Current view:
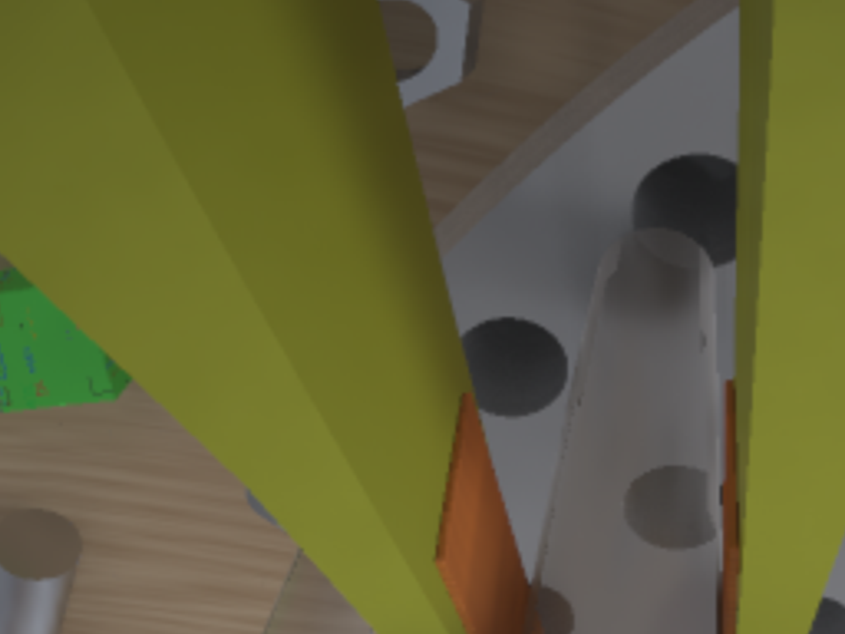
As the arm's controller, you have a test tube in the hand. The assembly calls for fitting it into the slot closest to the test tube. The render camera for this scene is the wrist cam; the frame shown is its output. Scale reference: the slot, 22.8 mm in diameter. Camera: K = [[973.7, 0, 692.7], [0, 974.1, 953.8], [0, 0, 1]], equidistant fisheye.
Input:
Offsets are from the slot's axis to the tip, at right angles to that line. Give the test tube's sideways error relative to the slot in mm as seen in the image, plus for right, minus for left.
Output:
-6.7 mm
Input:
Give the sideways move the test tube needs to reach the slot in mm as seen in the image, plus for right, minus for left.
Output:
+6.7 mm
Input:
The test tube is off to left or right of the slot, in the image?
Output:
Left
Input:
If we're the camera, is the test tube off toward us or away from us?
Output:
away from us
